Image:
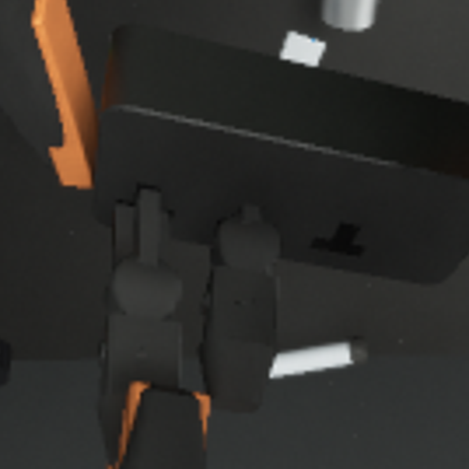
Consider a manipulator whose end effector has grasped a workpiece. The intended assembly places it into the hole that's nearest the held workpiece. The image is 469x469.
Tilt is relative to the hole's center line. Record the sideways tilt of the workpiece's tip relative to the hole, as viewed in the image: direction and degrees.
Left, 4°
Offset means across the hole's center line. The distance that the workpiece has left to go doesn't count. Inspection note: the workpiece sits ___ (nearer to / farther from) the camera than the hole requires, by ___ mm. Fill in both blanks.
Nearer to, 2.0 mm
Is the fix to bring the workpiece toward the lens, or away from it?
Away from the lens, 2.0 mm.
